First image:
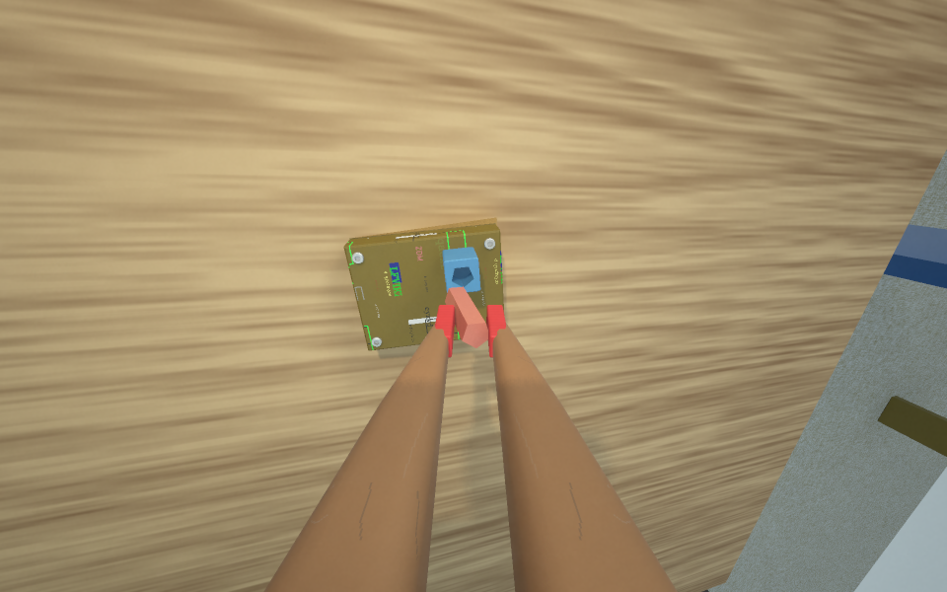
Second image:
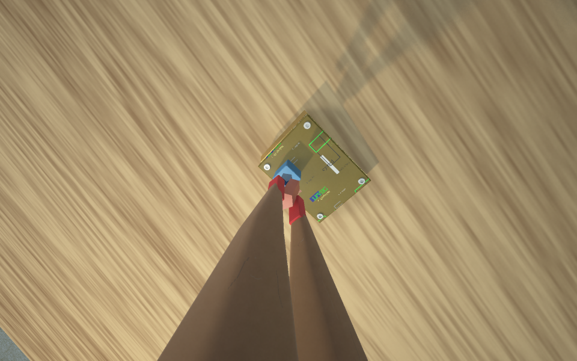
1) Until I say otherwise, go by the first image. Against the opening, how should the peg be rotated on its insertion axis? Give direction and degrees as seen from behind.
Anticlockwise 5°
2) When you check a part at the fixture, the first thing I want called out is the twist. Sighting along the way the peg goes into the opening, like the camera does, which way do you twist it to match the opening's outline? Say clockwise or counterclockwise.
counterclockwise
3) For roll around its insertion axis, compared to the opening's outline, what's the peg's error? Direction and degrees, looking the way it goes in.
Clockwise 5°
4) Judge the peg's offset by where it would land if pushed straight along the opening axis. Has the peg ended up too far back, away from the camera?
Yes
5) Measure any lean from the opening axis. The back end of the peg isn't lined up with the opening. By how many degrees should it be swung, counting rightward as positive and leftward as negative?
-8°
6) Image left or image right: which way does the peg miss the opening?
Image left
